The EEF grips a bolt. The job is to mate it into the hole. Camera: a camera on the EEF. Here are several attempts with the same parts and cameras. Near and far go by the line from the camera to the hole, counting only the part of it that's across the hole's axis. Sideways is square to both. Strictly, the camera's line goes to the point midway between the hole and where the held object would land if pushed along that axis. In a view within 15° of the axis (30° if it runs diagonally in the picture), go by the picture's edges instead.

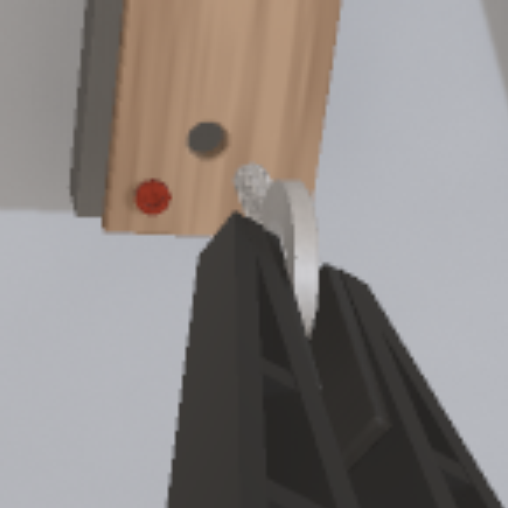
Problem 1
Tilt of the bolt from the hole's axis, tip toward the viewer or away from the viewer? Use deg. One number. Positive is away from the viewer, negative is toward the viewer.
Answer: -2
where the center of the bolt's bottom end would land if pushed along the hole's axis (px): (222, 123)

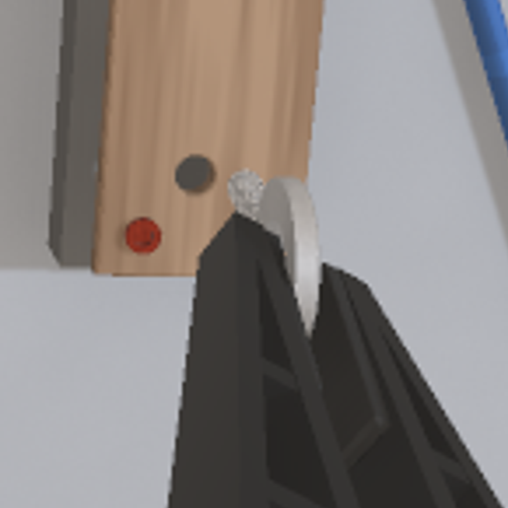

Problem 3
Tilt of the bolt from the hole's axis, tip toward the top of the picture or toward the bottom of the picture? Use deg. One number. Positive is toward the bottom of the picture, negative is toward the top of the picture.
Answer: -7
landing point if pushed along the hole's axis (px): (209, 152)

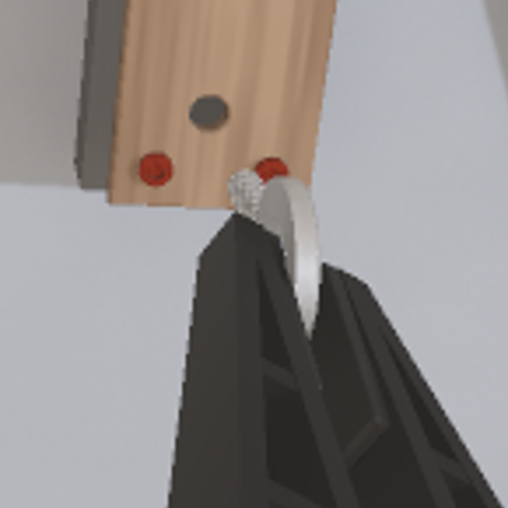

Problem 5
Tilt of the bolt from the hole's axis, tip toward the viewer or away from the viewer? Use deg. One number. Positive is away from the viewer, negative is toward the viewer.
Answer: 0
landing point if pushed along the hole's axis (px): (209, 114)

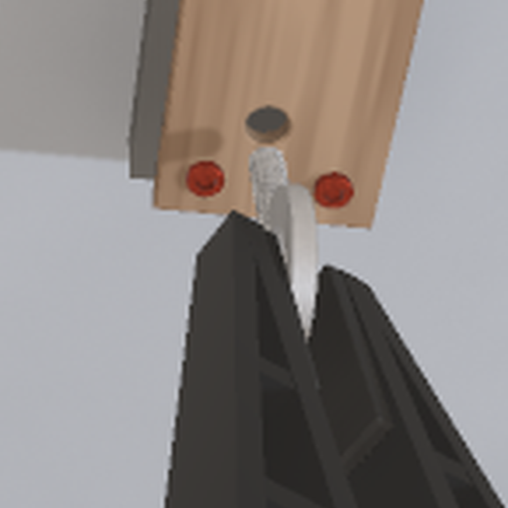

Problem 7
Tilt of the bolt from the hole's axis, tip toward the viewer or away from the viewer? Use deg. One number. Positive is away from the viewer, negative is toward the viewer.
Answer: -1
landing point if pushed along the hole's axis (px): (261, 134)

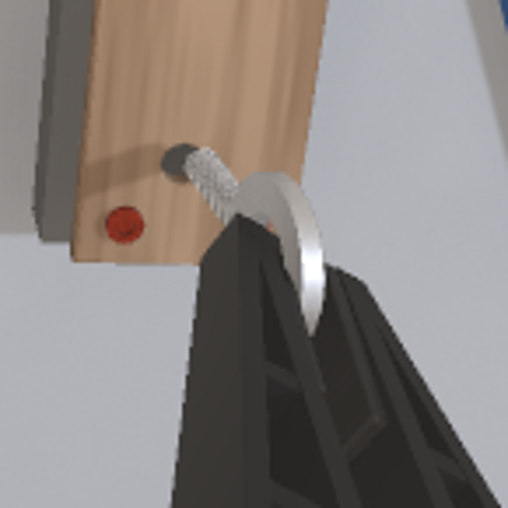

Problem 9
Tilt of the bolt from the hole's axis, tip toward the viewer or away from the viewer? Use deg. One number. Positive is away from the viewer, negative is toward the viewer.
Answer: -9
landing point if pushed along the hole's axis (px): (193, 148)

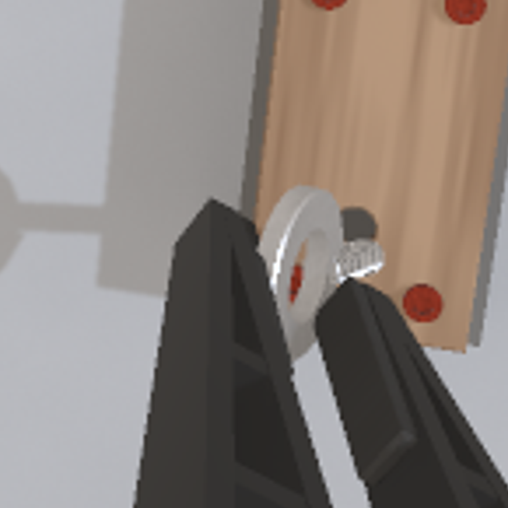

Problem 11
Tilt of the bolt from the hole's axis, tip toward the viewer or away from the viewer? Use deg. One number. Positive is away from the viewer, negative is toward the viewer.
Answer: 10
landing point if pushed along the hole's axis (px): (369, 234)
